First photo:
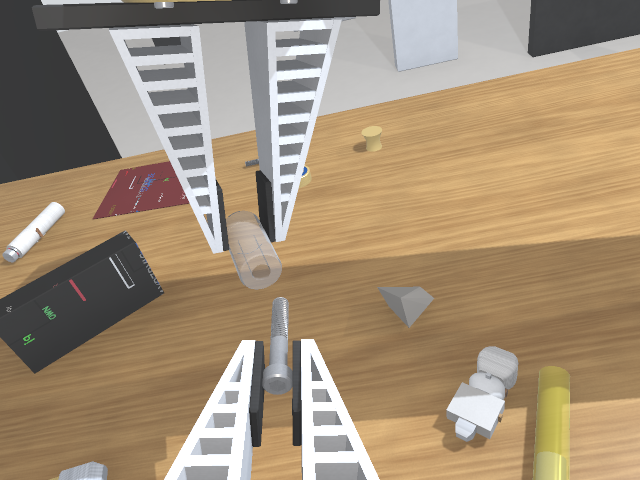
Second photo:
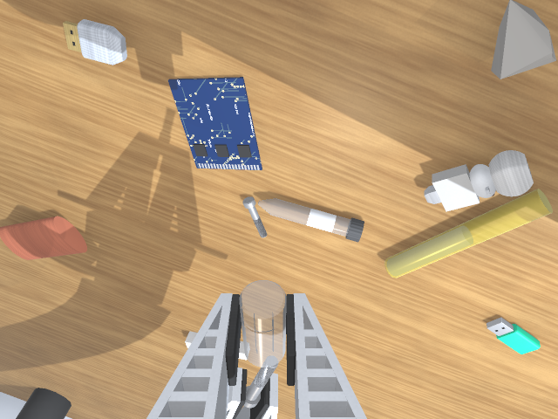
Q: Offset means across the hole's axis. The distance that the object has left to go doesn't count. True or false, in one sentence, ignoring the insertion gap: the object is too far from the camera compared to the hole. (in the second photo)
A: True, it is too far from the camera.
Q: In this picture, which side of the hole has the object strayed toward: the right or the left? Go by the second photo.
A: It has strayed toward the right.
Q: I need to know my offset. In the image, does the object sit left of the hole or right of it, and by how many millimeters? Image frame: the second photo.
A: Right of it, 2.5 mm
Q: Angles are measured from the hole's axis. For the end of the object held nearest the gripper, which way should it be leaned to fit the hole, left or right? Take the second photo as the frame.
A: right
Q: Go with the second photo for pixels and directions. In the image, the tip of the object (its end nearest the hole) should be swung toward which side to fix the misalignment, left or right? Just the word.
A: left
